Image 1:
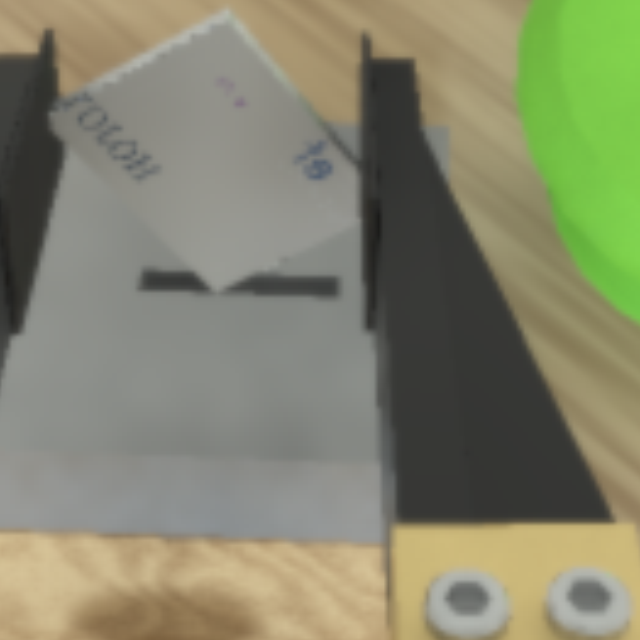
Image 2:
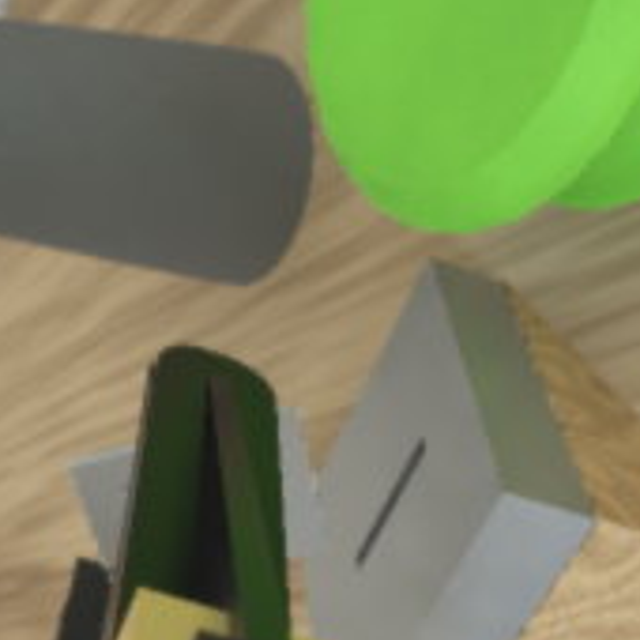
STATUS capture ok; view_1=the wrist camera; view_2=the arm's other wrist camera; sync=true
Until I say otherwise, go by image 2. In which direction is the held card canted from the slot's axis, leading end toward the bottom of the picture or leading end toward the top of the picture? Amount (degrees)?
Up, 30 degrees

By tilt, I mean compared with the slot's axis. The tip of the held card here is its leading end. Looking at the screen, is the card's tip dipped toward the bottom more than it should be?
No

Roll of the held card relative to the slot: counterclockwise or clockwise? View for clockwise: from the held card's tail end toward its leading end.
Counterclockwise

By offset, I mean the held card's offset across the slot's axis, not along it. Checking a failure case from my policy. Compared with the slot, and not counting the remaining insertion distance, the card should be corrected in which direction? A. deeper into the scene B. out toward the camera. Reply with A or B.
A

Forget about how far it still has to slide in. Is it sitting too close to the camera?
Yes

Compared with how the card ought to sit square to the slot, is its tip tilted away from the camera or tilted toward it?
Toward it

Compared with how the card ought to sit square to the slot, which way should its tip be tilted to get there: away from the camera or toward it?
Away from the camera

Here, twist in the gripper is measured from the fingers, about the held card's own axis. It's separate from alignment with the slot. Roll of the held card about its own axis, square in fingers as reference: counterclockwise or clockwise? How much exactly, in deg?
Counterclockwise, 1 degree
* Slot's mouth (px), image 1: [239, 283]
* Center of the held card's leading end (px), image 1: [302, 246]
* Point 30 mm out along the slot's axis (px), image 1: [230, 94]
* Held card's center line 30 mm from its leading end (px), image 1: [144, 76]
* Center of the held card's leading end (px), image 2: [314, 479]
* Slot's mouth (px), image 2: [389, 506]
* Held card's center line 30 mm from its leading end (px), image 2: [107, 530]
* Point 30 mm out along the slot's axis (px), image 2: [209, 454]
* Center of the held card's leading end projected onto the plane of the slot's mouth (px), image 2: [425, 511]
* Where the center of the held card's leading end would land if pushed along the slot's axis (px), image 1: [303, 355]

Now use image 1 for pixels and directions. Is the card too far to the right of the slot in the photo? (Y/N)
Y

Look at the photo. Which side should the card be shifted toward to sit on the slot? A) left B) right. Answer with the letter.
A
